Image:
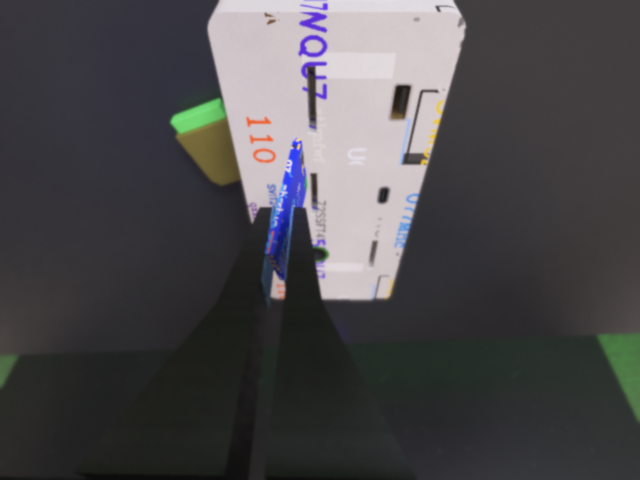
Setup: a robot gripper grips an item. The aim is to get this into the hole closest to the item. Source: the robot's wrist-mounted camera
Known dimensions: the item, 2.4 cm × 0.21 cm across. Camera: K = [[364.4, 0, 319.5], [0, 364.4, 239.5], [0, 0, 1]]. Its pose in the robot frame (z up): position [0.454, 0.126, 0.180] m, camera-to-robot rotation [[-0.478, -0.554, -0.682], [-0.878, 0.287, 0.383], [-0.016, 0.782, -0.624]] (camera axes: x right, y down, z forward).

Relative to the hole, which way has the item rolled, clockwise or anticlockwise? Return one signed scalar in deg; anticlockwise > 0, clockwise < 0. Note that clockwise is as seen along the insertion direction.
0

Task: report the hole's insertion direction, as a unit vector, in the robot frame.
[0.00, 0.00, -1.00]

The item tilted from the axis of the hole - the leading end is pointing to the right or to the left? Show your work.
Leading end at [301, 163]
30 mm back along its center line: [278, 261]
If it were straight, that would be at [295, 246]
The difference has a component of 17.4 px to the left
At about 4.05 px/mm, that's 17.4 / 4.05 = 4.3 mm
Its rear end leans asin(4.3 / 30) = 8° that way, so its leading end points to the right
Answer: right

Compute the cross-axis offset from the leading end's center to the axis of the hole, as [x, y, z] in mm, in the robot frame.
[-1.2, -1.6, 0.0]

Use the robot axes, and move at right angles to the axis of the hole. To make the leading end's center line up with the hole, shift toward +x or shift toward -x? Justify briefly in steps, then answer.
Move to the right ≈ 2.0 mm, along [-0.55, -0.84, 0.00]
Move away from the viewer ≈ 0.2 mm, along [-0.84, 0.55, 0.00]
x: 2.0 × -0.55 + 0.2 × -0.84 = -1.3 mm
Answer: -x

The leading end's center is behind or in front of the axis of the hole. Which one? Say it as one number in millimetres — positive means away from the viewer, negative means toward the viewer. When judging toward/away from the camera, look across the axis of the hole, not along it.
-0.2

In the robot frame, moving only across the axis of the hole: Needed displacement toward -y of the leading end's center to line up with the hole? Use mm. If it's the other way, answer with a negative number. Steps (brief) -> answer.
Move to the right ≈ 2.0 mm, along [-0.55, -0.84, 0.00]
Move away from the viewer ≈ 0.2 mm, along [-0.84, 0.55, 0.00]
y: 2.0 × -0.84 + 0.2 × 0.55 = -1.6 mm
Answer: +1.6

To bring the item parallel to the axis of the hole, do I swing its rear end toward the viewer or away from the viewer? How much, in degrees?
toward, 19 deg

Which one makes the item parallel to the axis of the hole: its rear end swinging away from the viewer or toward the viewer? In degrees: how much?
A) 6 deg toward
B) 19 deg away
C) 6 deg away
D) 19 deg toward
D
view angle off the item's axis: 59 deg
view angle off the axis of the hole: 31 deg
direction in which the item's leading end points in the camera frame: [0.18, -0.92, 0.34]
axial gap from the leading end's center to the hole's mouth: 32.7 mm
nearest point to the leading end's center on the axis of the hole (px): [308, 164]
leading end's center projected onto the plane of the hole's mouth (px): [306, 101]
